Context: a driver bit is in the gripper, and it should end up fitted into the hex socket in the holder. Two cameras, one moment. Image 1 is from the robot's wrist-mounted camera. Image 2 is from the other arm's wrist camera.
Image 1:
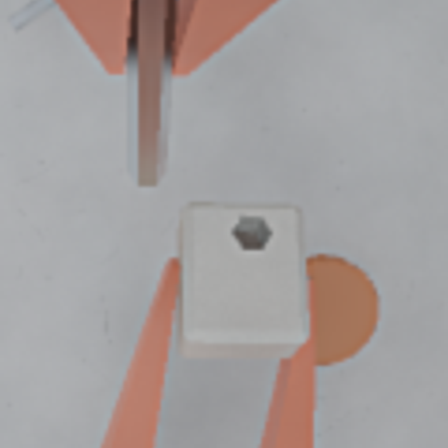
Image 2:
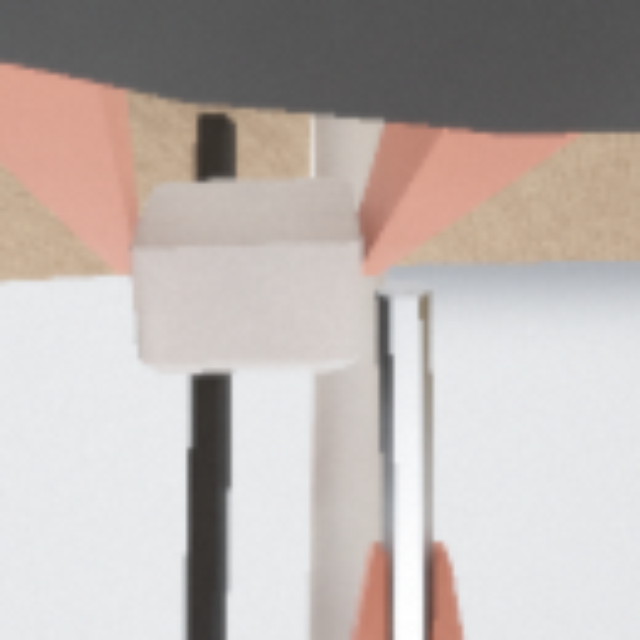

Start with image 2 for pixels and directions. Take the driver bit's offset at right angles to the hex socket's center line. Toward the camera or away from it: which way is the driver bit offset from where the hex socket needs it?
Away

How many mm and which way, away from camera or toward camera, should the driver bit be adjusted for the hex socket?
12.8 mm toward the camera.

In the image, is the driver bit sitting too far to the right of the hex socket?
Yes

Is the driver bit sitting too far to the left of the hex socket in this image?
No

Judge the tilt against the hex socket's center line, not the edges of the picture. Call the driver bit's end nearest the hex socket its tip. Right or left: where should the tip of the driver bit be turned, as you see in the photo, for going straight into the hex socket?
right
